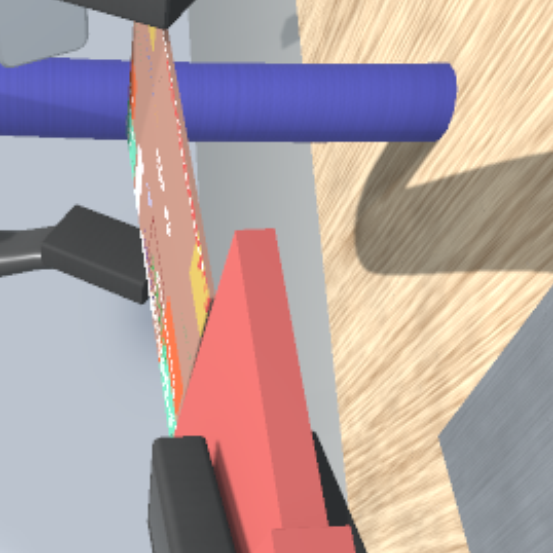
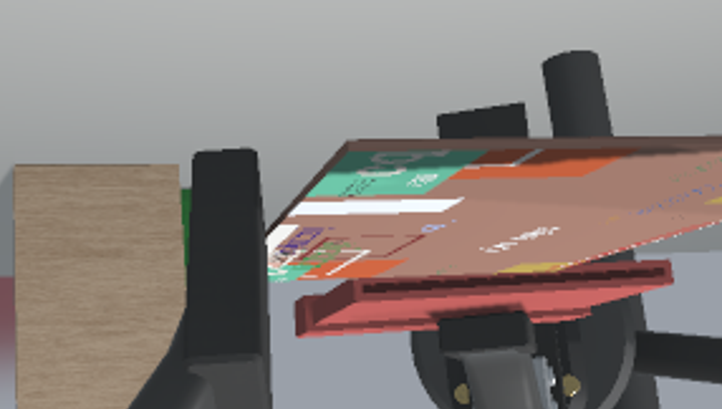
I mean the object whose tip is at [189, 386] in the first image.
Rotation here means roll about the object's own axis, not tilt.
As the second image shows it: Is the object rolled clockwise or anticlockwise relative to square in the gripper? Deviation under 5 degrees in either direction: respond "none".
none
